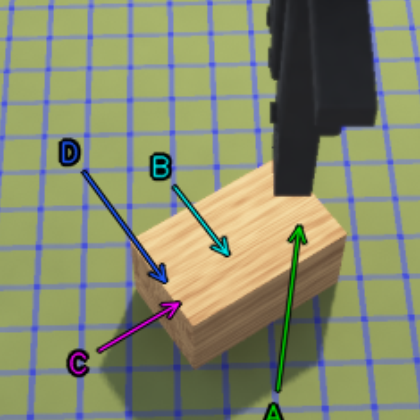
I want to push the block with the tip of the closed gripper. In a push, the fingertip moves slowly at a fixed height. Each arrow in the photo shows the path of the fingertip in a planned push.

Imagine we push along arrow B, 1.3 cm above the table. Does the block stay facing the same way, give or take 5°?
Yes

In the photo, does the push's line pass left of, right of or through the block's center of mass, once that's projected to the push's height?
Through it

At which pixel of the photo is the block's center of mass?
(237, 262)

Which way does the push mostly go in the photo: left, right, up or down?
down

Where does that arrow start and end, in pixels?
From (174, 187) to (227, 253)
